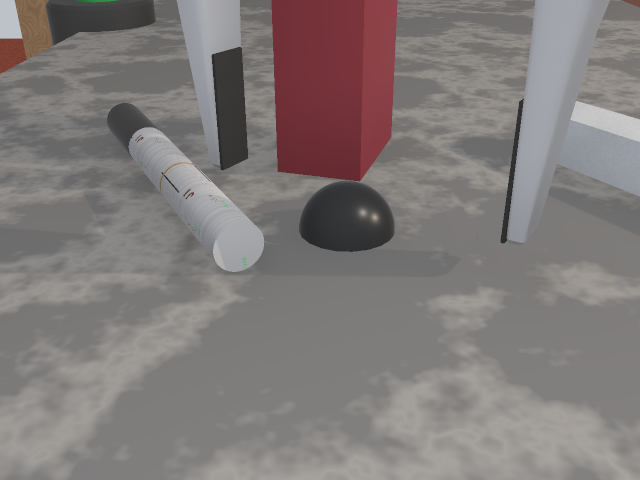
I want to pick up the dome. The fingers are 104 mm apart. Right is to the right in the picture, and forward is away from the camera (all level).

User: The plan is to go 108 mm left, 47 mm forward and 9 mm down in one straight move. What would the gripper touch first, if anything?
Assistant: The marker
